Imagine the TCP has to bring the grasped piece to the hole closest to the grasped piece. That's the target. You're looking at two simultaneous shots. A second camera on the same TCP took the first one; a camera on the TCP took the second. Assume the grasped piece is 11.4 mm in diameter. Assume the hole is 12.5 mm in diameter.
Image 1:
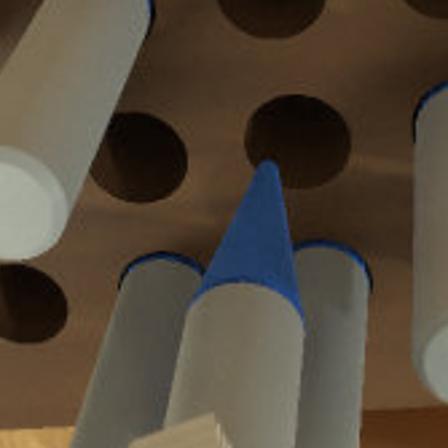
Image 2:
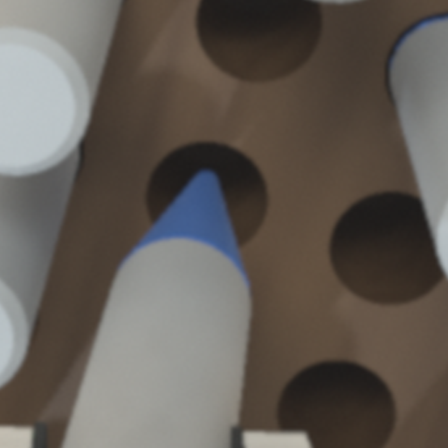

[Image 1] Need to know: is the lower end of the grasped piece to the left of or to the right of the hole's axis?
left

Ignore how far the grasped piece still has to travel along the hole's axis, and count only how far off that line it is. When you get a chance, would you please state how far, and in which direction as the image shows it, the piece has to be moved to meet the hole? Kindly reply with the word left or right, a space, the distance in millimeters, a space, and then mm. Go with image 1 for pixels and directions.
right 3 mm

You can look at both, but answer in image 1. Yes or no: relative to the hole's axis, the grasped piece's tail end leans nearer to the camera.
no

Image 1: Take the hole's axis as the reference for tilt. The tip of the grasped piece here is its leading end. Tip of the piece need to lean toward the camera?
No

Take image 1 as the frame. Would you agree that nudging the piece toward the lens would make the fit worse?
No

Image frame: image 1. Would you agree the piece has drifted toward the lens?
No
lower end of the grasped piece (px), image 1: (267, 169)
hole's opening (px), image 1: (297, 142)
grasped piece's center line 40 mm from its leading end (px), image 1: (232, 412)
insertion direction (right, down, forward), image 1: [0.13, -0.48, 0.87]
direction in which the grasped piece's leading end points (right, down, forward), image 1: [0.11, -0.53, 0.84]
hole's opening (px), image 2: (206, 199)
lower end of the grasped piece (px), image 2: (206, 182)
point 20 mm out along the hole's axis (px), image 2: (202, 280)
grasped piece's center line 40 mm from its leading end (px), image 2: (167, 367)
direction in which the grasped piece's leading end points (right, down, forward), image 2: [0.12, -0.25, 0.96]
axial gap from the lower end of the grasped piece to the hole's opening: 4 mm
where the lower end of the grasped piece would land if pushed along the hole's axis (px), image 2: (206, 168)
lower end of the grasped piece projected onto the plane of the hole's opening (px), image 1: (271, 151)
